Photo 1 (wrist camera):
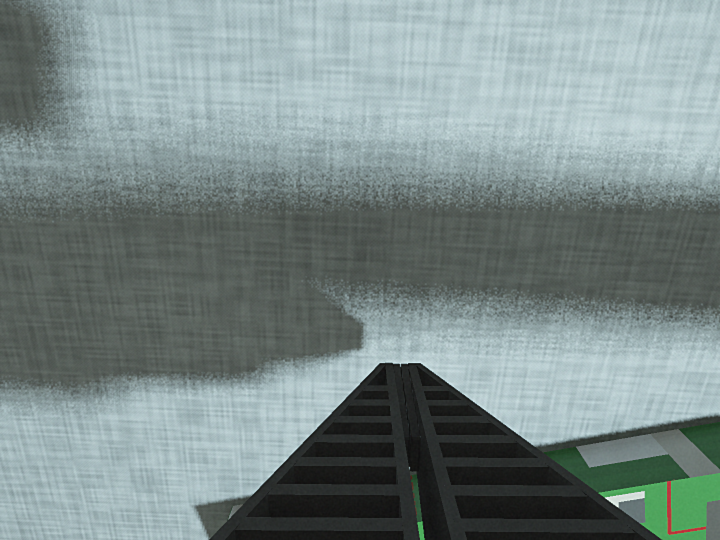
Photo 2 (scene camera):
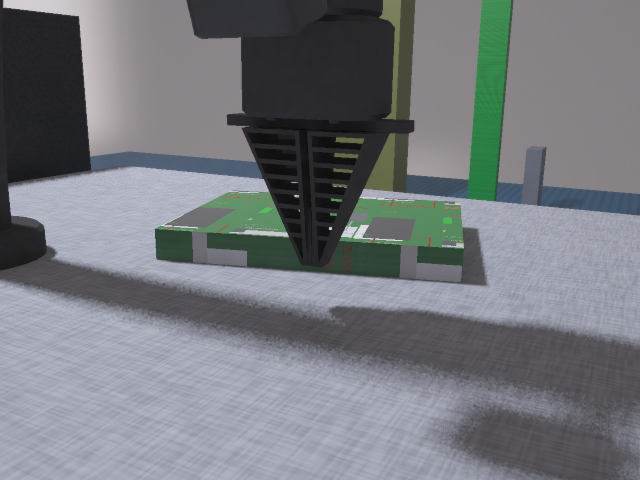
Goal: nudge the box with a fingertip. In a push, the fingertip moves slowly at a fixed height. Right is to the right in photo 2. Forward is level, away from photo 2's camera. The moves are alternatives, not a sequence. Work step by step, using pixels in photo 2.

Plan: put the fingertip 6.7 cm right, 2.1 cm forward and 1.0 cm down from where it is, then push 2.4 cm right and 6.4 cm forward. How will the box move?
Center of mass: (324, 227)
Path: (429, 270) to (447, 243)
Looking along the push, its line passes 9.8 cm right of the center of mass.
Pushing on the right turns it counterclockwise.
Answer: It slides, and turns counterclockwise by about 15° (seen from above).

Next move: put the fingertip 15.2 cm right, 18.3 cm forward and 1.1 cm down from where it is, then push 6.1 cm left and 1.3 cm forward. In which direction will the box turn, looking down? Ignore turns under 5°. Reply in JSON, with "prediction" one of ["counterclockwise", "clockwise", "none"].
Center of mass: (324, 227)
Path: (497, 216) to (422, 212)
Looking along the push, its line passes 7.1 cm right of the center of mass.
Pushing on the right turns it counterclockwise.
Answer: {"prediction": "counterclockwise"}
